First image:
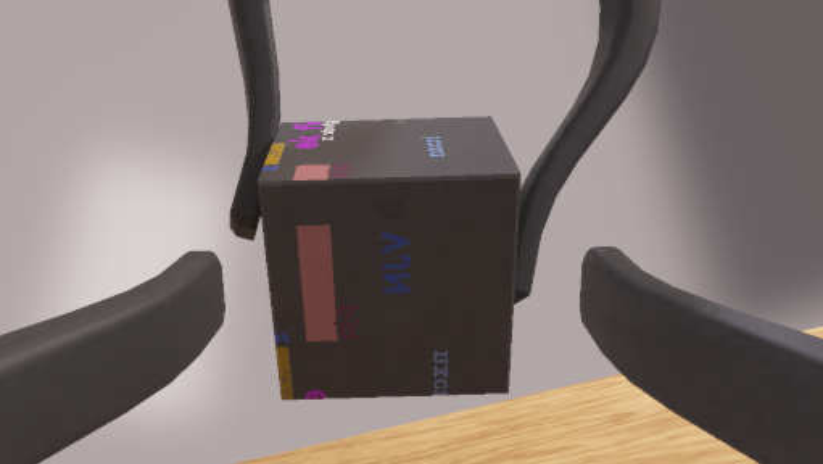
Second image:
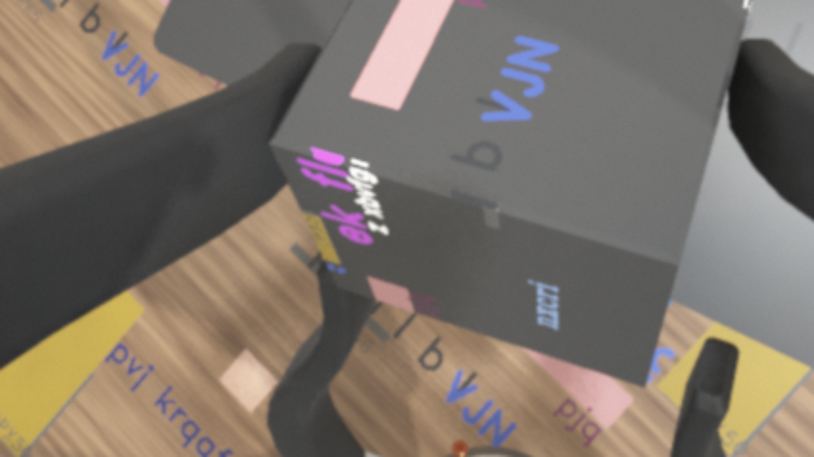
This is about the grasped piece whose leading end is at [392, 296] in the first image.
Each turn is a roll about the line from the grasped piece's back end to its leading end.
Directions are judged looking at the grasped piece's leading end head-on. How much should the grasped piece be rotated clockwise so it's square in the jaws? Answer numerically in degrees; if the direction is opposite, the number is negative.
18

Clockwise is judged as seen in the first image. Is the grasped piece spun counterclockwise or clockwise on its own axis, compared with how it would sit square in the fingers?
Counterclockwise

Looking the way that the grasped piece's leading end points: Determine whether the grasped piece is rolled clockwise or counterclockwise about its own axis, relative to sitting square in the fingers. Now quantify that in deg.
18 degrees clockwise
